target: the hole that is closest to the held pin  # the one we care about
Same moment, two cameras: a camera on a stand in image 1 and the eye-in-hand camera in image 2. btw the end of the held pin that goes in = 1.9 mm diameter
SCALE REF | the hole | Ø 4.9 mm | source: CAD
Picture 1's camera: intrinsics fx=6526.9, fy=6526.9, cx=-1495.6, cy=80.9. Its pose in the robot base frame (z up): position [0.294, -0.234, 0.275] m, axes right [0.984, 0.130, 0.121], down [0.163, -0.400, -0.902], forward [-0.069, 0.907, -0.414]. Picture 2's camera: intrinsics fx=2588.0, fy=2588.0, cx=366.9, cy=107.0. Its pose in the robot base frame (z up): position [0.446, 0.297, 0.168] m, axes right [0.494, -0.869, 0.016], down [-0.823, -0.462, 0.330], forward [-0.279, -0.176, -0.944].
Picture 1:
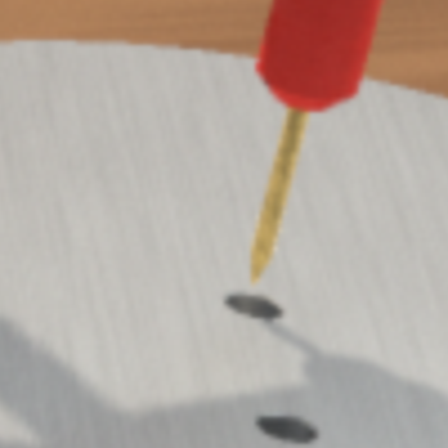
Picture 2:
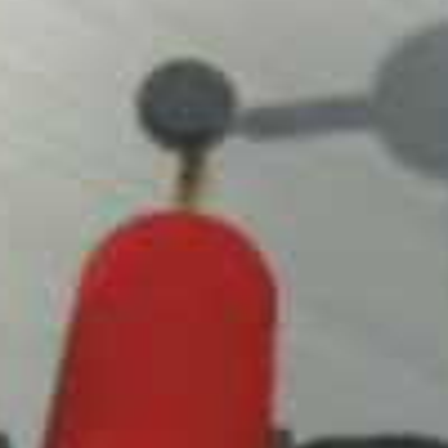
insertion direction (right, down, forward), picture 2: [-0.02, -0.33, 0.94]
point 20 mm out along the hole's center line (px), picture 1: [309, 92]
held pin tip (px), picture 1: [253, 284]
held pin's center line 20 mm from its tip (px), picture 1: [308, 71]
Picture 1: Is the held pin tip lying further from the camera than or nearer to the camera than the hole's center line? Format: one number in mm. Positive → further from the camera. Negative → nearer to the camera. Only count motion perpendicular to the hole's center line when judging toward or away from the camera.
-1.2
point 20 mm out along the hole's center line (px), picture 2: [164, 262]
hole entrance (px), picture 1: [254, 304]
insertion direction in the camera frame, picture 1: [-0.12, 0.90, 0.41]
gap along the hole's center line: 2.3 mm
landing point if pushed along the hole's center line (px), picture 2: [199, 130]
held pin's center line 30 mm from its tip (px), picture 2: [162, 414]
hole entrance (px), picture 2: [187, 108]
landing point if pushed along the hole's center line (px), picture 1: [247, 308]
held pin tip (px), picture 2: [197, 146]
